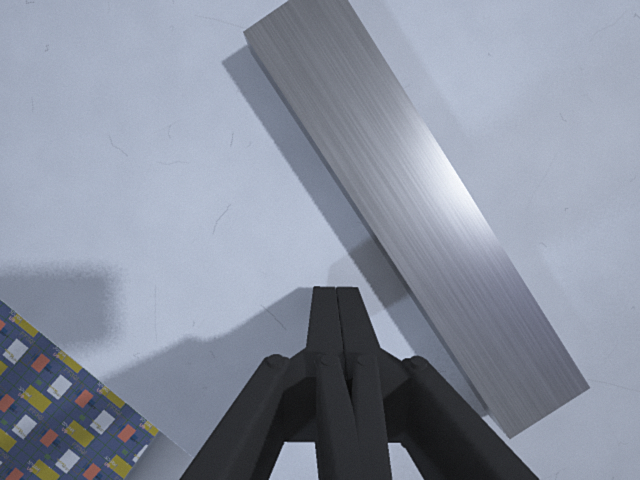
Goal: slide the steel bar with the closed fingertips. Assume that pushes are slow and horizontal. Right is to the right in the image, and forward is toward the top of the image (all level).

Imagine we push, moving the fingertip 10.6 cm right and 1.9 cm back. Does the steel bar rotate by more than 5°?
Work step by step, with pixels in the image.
The push goes from (334, 310) to (566, 349).
In the image, it goes mostly right.
The center of mass is at (417, 218).
The push's line passes below the center of mass.
Pushing right, below the center of mass, turns it counterclockwise.
Answer: Yes.
